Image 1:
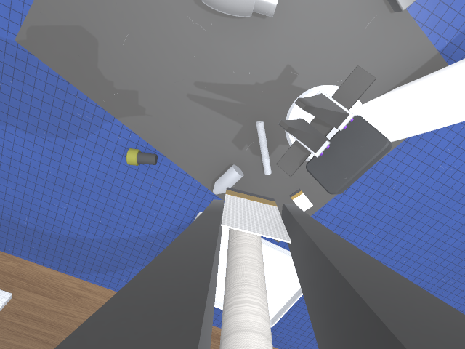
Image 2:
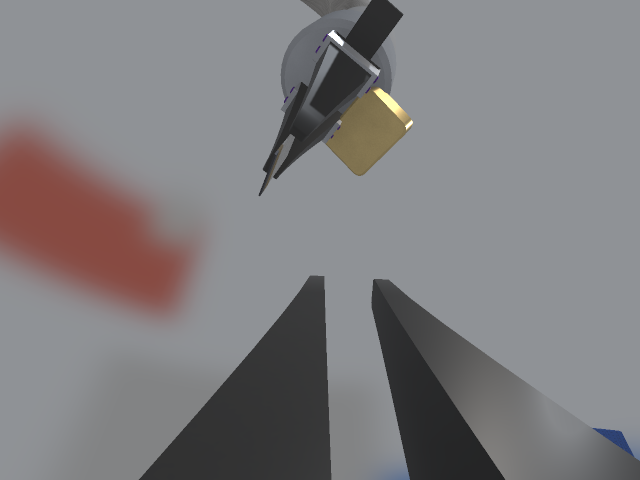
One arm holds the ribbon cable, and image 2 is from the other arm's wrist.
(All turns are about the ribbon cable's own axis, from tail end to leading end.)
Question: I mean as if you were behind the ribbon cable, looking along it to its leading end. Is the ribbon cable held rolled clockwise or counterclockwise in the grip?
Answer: Clockwise

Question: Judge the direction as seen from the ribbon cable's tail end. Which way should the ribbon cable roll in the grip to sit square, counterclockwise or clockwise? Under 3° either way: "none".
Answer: Counterclockwise

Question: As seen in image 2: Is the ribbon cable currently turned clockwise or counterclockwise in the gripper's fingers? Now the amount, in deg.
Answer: Counterclockwise, 11°
